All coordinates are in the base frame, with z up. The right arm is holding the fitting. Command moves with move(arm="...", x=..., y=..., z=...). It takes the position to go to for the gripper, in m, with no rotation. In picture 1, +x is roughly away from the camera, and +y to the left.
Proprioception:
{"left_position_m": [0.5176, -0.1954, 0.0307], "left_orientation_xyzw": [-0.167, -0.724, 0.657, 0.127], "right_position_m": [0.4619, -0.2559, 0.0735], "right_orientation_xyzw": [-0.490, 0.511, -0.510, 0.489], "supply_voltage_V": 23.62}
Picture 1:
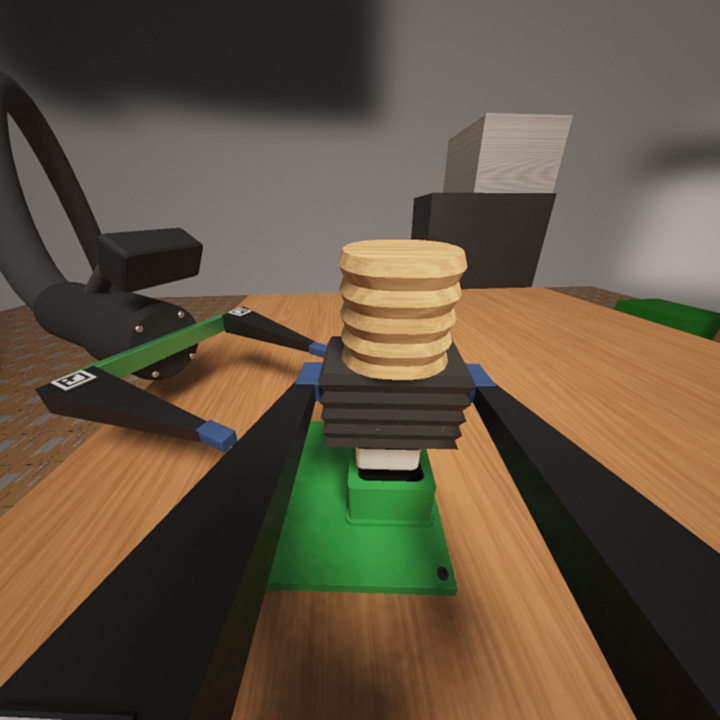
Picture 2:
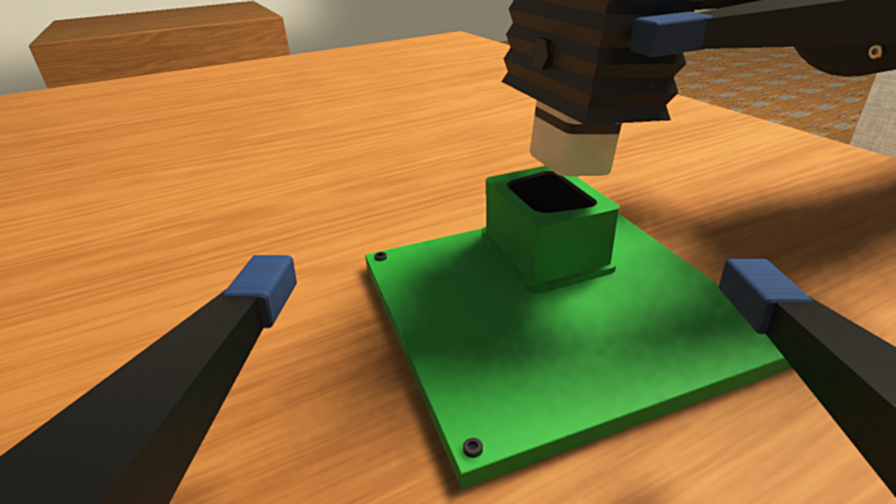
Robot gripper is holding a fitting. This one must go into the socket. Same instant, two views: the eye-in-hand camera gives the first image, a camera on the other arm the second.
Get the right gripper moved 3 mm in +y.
move(arm="right", x=0.4619, y=-0.2529, z=0.0735)
